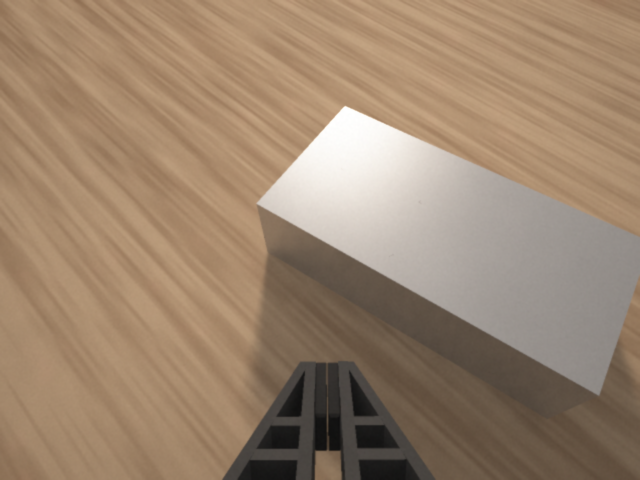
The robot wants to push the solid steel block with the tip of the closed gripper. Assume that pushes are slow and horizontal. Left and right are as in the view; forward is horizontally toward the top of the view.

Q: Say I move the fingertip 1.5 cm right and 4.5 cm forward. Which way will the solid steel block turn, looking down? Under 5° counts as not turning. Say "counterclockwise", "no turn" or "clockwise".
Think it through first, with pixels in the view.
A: The push goes from (327, 378) to (378, 220).
In the view, it goes mostly up.
The center of mass is at (436, 247). Projected to the push's height, it's at (440, 236).
The push's line passes left of the center of mass.
Pushing up, left of the center of mass, turns it clockwise.
Answer: clockwise
